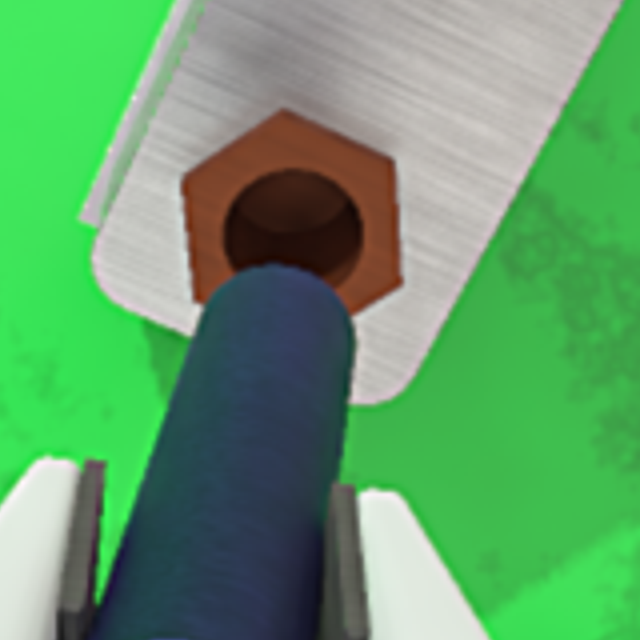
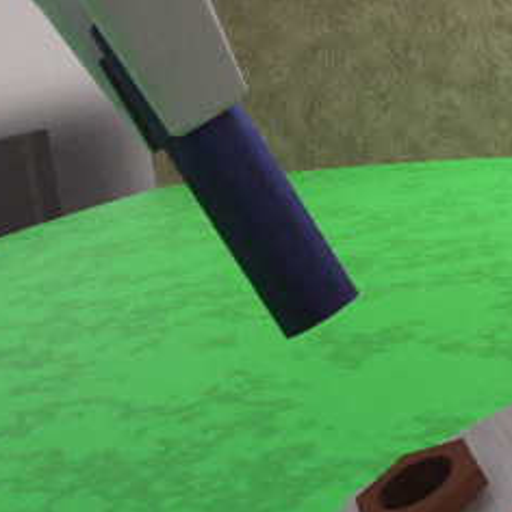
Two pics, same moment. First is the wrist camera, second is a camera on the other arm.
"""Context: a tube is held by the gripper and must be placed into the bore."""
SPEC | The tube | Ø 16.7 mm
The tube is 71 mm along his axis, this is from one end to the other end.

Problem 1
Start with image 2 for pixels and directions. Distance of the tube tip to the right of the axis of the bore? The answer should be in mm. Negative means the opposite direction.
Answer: 1.5

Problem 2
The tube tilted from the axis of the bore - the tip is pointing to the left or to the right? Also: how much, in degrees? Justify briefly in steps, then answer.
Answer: Tip at (322, 314)
30 mm back along its center line: (238, 184)
If it were straight, that would be at (242, 182)
The difference has a component of 4.3 px to the left
At about 5.36 px/mm, that's 4.3 / 5.36 = 0.8 mm
Its rear end leans asin(0.8 / 30) = 2° that way, so its tip points to the right
So: 2° right

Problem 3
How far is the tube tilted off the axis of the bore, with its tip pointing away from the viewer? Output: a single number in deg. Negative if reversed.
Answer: -5

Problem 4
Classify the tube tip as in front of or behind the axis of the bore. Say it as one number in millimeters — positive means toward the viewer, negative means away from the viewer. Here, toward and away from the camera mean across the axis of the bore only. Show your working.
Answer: Image 2: tip at (322, 314), bore at (414, 482)
Image 1: tip at (275, 342), bore at (293, 236)
Let g be the gap along the axis, d the offset away from image 2's camera, and s the offset to the right in image 2
s ≈ 1.5 mm
In image 2 it looks 37.0 mm out along the axis: 0.9 g + 0.43 d = 37.0
In image 1 it looks -2.2 mm across the axis (right is positive): -0.91 d + 0.4 s = -2.2
Solving: g = 39.6 mm, d = 3.1 mm
So: -3.1
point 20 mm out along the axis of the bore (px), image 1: (295, 296)
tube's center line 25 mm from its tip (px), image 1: (250, 449)
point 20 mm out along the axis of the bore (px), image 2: (366, 404)
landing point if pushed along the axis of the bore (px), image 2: (417, 473)
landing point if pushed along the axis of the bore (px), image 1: (274, 217)
